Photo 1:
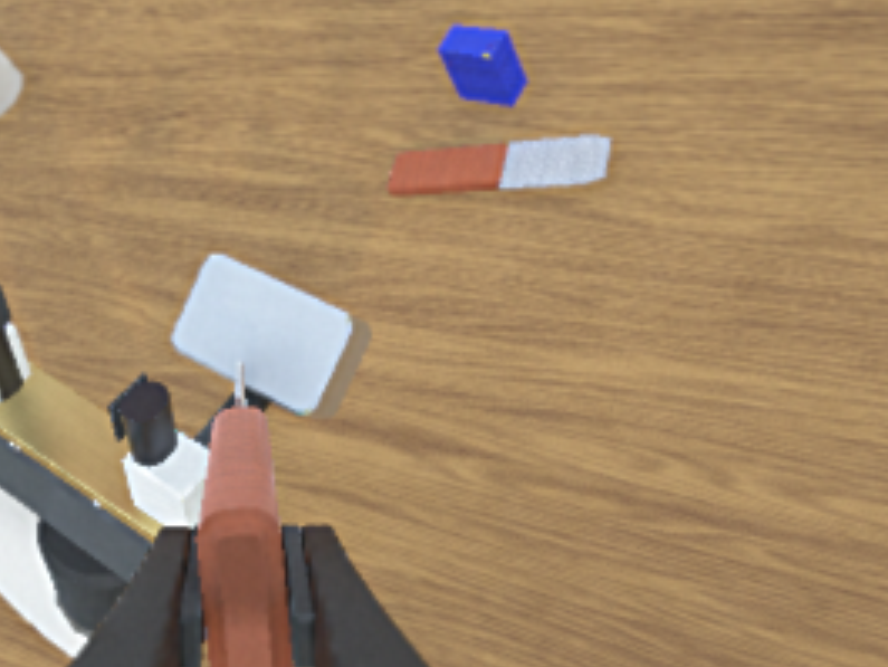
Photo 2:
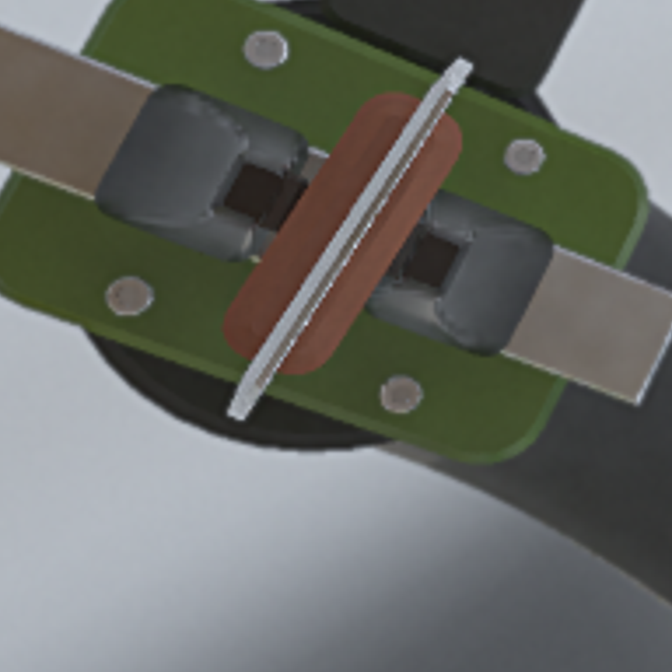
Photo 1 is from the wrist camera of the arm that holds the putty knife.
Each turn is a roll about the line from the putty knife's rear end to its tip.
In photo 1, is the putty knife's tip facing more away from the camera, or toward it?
away

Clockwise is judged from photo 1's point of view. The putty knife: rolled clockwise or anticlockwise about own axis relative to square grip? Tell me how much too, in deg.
anticlockwise, 4.7°

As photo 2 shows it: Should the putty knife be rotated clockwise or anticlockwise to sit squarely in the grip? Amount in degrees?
anticlockwise, 4.7°

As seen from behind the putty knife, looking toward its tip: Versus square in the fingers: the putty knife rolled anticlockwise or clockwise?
anticlockwise

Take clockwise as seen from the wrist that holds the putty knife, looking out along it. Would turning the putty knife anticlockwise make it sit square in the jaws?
no
